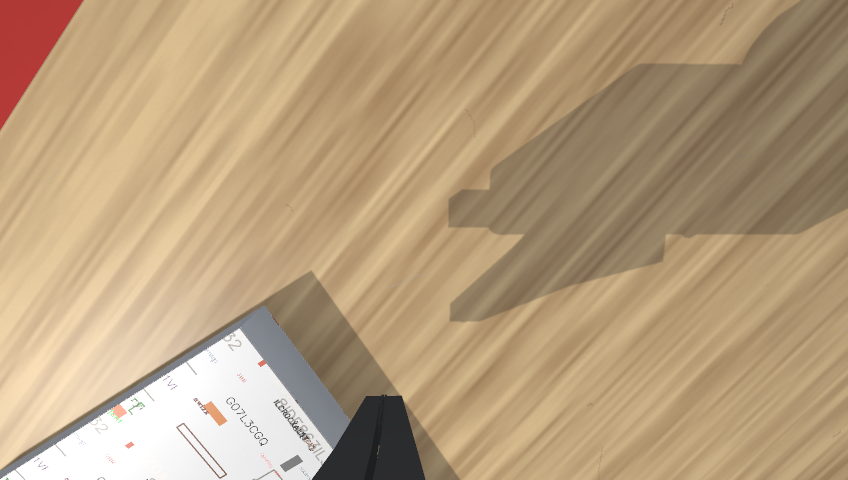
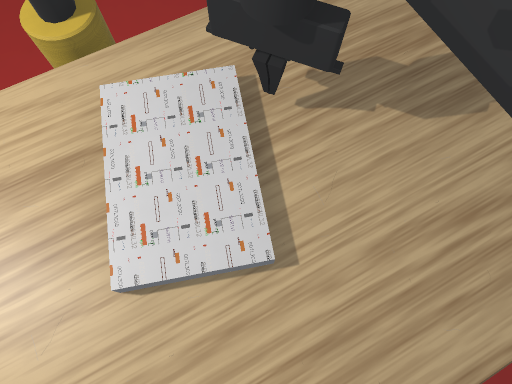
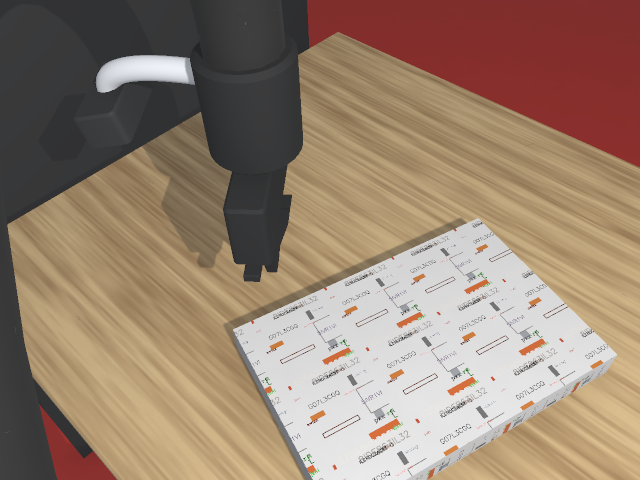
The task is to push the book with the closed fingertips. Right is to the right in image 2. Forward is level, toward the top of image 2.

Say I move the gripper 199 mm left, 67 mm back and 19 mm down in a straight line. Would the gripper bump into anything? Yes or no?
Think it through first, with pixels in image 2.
Path of the gripper's tip: (270, 91) to (76, 156)
Height above the table: 34 mm to 14 mm
After 103 mm, a finger hits the book at (178, 120).
Answer: Yes
